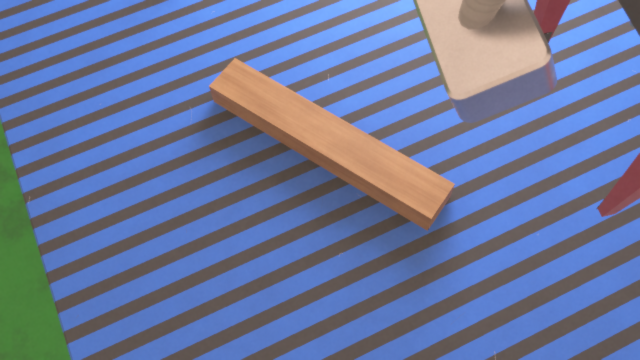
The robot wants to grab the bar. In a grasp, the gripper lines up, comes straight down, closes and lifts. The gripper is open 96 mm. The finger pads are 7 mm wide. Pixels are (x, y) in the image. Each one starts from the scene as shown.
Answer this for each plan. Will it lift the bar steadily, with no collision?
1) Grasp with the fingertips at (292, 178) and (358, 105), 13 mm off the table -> Yes.
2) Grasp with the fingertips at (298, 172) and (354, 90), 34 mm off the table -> No.
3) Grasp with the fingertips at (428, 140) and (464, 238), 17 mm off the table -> No.
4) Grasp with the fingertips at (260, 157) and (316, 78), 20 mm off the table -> Yes.
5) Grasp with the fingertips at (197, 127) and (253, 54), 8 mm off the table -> Yes.
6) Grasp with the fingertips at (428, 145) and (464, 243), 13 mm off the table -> No.
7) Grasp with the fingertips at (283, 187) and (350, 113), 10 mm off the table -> Yes.
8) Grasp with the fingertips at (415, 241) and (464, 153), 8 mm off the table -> Yes.
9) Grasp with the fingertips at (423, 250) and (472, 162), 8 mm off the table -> No.
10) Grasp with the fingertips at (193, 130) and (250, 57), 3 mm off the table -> Yes.
